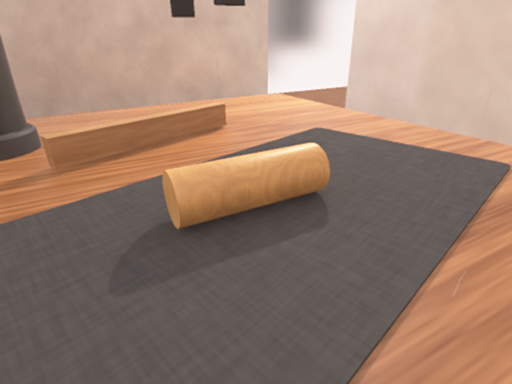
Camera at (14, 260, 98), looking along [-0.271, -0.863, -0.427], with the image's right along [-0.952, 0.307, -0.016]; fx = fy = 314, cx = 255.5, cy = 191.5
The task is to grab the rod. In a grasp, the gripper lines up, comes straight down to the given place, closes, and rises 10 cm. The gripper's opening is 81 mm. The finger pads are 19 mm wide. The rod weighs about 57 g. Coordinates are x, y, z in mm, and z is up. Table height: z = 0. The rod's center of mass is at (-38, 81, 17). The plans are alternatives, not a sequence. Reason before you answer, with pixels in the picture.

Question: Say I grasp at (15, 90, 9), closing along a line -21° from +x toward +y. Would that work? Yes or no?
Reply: Open fingertips: (100, 211) and (236, 213)
Their height above the table: 9 mm
Way in: a finger hits the rod at (239, 178).
Answer: No

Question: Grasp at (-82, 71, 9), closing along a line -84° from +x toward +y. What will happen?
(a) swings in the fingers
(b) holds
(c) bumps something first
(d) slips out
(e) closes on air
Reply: Open fingertips: (278, 160) and (339, 200)
Their height above the table: 9 mm
Way in: clear.
The fingers overlap it by 25 mm from their tips.
Width at the pads: 35 mm
Once gripped, the pads press on it head-on.
Weight: about 57 g
Center of mass: (250, 181), 47 mm horizontally from the middle of where it's gripped
The pads can hold that.
Answer: b

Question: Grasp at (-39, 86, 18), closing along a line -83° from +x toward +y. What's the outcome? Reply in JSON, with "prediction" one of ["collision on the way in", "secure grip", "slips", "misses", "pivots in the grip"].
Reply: Open fingertips: (230, 162) and (283, 209)
Their height above the table: 18 mm
Way in: clear.
The fingers overlap it by 16 mm from their tips.
Width at the pads: 34 mm
Once gripped, the pads press on it about 5° from head-on.
Weight: about 57 g
Center of mass: (250, 181), 0 mm horizontally from the middle of where it's gripped
The pads can hold that.
Answer: {"prediction": "secure grip"}
